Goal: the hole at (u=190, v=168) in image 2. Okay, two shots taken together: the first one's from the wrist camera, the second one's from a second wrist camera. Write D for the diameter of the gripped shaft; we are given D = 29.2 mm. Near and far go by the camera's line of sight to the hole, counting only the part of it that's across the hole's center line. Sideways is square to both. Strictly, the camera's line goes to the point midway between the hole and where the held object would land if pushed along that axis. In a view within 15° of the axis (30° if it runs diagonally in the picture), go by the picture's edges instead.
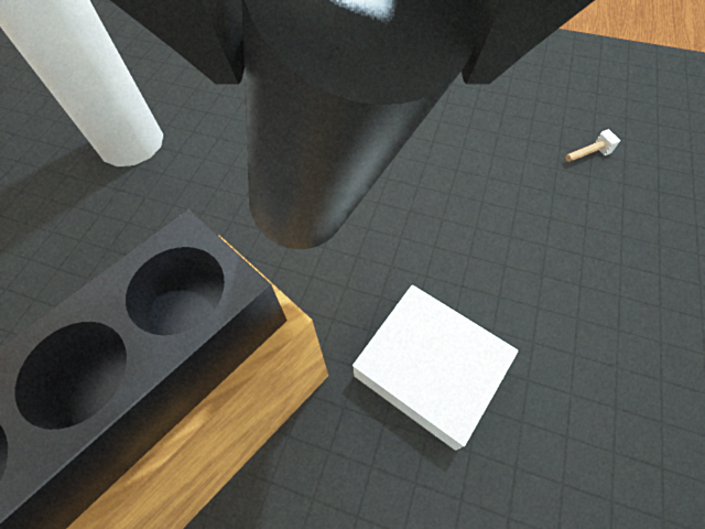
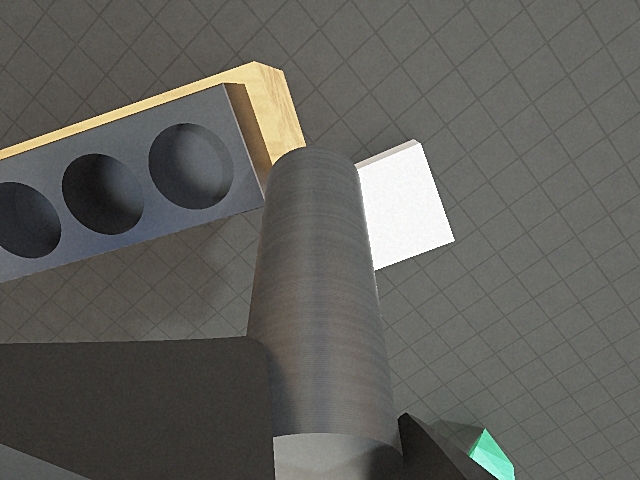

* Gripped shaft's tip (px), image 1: (298, 201)
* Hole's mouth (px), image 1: (175, 288)
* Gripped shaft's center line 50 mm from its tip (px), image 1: (326, 116)
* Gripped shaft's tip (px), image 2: (313, 186)
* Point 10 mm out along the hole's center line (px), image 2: (180, 173)
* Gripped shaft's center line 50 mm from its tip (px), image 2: (315, 322)
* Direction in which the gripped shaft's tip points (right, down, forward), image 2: [-0.01, -0.69, 0.72]
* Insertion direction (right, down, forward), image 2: [0.05, -0.35, 0.94]
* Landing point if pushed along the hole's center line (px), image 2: (316, 175)
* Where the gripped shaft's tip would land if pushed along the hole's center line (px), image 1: (305, 233)
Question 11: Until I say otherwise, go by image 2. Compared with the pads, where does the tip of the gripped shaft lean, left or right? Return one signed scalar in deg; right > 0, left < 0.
-13
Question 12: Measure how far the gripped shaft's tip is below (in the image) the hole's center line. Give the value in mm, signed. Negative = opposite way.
2.3
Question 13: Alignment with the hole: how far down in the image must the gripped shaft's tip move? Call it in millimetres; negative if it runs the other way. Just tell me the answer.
-2.3
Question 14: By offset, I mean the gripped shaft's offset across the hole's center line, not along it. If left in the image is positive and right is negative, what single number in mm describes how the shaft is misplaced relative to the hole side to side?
-44.7 mm
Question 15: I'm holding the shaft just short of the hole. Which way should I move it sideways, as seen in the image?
Left.
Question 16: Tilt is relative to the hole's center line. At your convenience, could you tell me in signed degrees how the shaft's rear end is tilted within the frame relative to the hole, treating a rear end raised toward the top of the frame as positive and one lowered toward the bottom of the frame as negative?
-23°
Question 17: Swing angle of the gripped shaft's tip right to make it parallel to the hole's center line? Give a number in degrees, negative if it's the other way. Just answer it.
4
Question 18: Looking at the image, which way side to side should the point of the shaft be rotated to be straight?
Right
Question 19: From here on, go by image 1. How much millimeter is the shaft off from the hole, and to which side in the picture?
44.7 mm to the right
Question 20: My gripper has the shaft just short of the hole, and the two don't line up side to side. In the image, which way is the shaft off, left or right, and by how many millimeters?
Right, 44.7 mm
